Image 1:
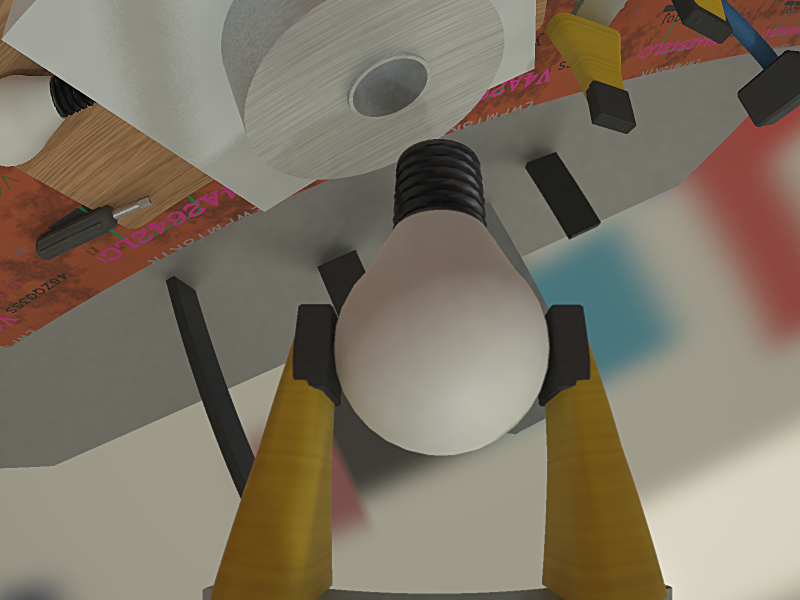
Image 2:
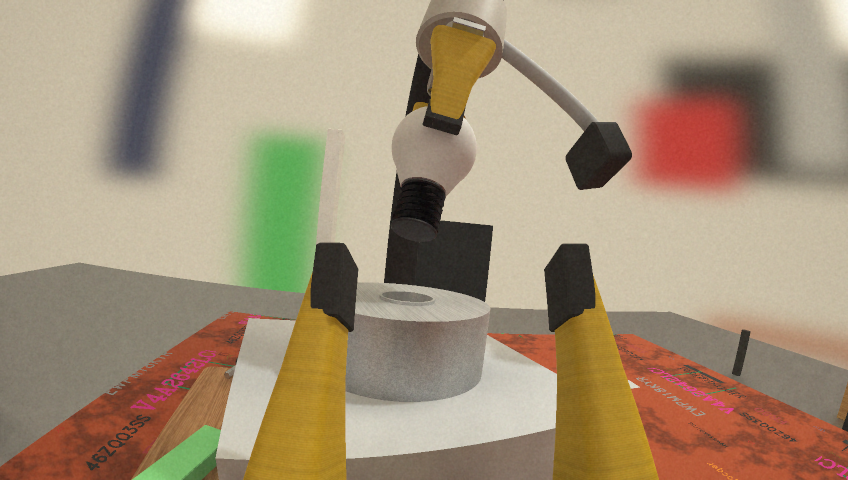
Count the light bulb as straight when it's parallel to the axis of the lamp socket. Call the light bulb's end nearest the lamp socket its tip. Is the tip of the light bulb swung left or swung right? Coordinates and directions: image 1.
It's swung right.

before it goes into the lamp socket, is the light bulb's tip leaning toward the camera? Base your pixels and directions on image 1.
no
